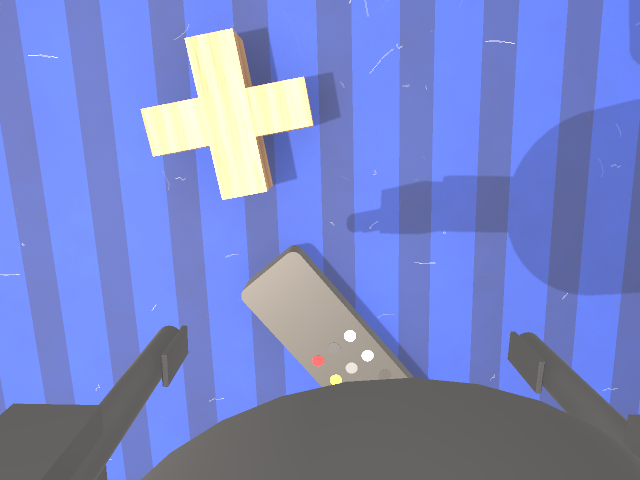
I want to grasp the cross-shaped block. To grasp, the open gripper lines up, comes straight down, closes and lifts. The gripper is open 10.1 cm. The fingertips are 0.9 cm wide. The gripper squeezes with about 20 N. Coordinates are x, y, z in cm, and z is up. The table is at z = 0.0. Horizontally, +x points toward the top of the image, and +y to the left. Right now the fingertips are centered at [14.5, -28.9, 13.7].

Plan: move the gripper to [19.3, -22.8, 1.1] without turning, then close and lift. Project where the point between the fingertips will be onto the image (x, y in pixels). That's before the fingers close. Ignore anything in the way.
[225, 163]

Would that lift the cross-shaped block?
Yes.

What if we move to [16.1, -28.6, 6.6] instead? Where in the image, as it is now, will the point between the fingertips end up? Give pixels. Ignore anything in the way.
[333, 243]

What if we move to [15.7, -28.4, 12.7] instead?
[331, 296]
